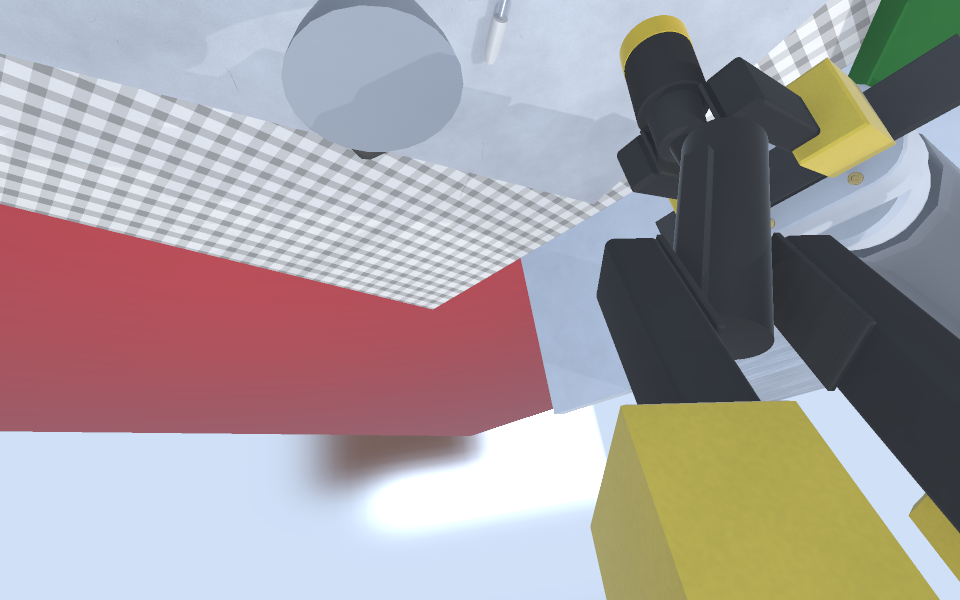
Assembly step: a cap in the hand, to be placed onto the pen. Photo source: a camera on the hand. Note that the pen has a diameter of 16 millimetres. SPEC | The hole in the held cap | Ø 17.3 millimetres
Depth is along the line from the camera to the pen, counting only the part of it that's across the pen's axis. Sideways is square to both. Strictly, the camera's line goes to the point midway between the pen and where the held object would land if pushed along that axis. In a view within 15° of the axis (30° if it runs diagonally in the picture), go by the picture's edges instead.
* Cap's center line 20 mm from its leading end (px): [721, 209]
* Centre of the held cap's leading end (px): [723, 147]
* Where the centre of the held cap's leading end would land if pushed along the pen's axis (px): [715, 127]
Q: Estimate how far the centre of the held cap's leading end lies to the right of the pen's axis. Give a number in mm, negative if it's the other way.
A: 8.6
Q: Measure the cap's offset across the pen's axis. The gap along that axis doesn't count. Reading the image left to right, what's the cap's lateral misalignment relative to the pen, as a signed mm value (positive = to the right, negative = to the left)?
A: +8.6 mm
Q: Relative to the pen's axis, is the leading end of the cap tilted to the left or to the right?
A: Right
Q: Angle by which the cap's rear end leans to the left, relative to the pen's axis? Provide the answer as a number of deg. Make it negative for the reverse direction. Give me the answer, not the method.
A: 14
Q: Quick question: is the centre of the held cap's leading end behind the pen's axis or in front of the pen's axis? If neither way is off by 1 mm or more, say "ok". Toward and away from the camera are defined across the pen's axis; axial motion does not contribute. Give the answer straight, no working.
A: In front
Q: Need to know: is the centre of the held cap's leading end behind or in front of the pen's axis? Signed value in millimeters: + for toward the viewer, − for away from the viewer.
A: 11.4
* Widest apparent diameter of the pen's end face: 19 px
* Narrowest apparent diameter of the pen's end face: 11 px
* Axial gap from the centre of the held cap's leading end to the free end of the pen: 7.1 mm
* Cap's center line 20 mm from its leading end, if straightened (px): [747, 211]
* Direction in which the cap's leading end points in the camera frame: [0.25, -0.85, 0.46]
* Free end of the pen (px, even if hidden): [691, 167]
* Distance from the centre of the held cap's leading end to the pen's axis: 14.3 mm
